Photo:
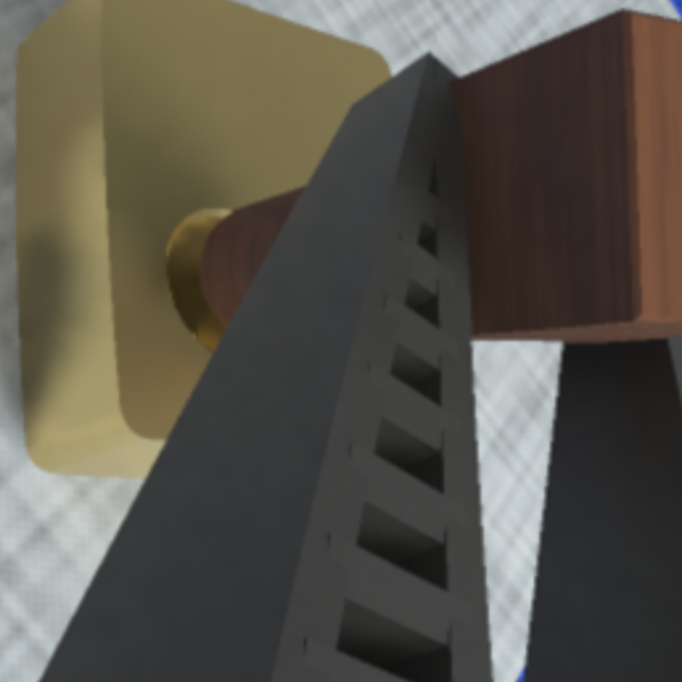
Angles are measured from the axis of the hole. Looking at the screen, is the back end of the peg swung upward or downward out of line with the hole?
downward

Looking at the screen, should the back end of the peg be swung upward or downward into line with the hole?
upward

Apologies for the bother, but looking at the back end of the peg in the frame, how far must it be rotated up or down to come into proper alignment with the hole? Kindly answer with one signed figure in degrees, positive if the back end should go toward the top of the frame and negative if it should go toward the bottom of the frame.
+6°

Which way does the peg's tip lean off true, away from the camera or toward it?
Away

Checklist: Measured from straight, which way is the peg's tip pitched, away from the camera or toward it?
The tip is pitched 21° away from the camera.

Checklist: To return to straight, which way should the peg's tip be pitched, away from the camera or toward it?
The tip should be pitched 21° toward the camera.
